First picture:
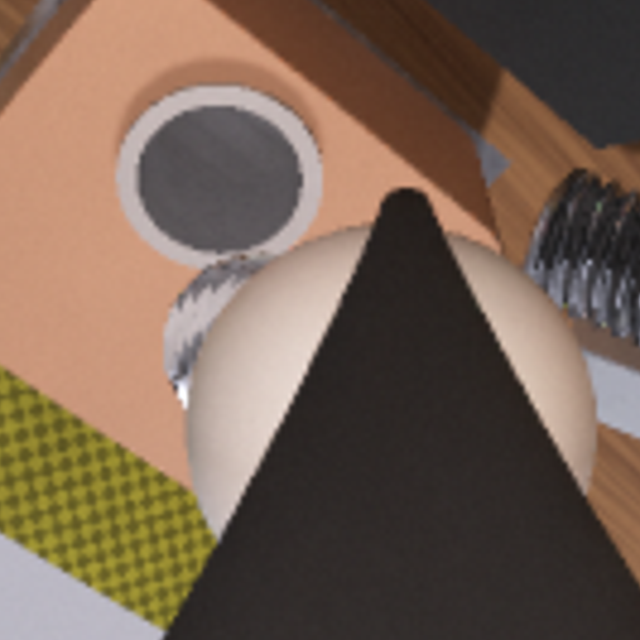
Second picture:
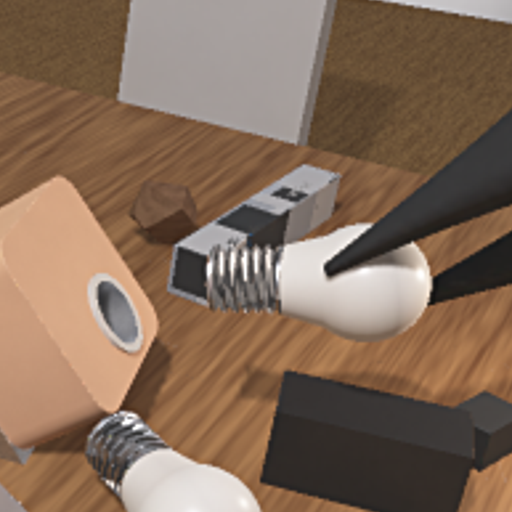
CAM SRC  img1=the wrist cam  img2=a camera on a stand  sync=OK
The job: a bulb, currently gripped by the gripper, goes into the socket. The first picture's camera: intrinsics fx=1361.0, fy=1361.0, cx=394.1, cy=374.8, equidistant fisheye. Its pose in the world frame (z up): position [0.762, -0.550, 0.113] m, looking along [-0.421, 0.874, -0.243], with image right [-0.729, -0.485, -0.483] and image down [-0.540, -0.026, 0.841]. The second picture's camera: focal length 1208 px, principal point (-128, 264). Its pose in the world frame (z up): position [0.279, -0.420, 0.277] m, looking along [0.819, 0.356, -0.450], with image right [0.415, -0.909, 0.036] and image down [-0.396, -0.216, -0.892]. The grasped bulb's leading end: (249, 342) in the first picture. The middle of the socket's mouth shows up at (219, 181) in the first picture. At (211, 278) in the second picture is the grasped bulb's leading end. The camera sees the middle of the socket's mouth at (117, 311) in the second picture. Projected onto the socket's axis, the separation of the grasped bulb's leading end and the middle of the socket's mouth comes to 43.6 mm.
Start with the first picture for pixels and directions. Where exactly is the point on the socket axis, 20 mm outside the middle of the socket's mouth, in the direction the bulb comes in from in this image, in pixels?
(211, 239)

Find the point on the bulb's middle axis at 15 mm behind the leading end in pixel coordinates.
(281, 362)

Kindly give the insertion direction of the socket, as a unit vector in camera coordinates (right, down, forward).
[-0.06, -0.57, 0.82]

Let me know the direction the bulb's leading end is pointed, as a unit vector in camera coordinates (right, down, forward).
[-0.37, -0.19, 0.91]

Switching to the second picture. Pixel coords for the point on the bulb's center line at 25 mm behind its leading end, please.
(282, 280)

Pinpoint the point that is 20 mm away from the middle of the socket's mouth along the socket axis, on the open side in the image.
(160, 291)

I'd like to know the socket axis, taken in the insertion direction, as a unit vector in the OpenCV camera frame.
[-0.71, 0.42, 0.56]

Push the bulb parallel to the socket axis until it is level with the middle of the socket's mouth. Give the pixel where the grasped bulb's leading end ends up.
(115, 323)

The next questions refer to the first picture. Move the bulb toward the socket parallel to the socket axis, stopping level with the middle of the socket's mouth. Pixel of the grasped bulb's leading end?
(258, 199)

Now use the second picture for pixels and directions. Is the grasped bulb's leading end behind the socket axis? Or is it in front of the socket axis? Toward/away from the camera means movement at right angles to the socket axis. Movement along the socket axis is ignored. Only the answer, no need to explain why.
In front

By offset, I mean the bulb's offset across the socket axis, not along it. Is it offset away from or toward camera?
Toward

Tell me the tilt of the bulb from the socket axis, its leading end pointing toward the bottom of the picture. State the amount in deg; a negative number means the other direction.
-27

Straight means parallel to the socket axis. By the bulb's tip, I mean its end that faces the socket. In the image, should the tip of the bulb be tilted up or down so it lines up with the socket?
down

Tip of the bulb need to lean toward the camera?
No

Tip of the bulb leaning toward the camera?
Yes

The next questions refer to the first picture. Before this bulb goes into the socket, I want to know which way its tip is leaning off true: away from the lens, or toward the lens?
Away from the lens

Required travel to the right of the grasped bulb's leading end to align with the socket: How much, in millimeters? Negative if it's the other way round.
-6.8

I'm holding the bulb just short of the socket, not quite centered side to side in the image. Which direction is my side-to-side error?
Rightward.
